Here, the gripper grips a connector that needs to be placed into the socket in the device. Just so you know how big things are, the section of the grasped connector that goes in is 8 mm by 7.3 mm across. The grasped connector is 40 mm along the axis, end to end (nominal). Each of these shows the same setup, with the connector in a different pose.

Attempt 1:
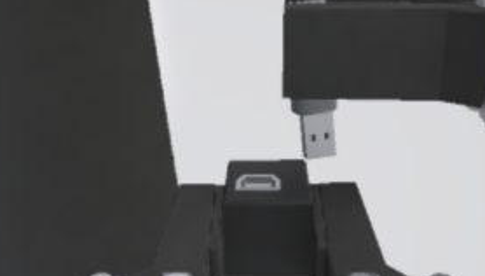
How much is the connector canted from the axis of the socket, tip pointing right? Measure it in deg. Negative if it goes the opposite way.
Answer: 6

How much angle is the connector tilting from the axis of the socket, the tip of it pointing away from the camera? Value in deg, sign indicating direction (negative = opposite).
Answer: -7

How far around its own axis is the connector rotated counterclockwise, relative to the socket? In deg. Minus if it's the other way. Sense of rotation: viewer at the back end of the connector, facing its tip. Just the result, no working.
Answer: 13

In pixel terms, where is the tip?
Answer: (317, 155)

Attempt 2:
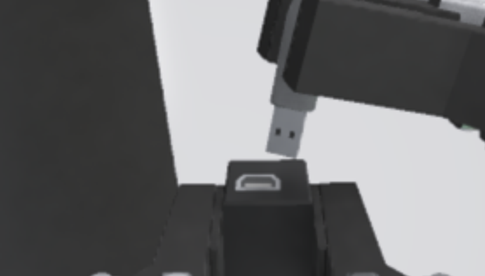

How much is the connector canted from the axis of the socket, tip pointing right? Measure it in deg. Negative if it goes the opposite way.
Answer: -12

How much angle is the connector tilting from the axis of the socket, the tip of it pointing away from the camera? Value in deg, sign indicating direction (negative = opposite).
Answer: -9

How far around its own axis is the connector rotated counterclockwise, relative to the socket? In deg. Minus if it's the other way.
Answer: -10

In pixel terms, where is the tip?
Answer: (282, 153)
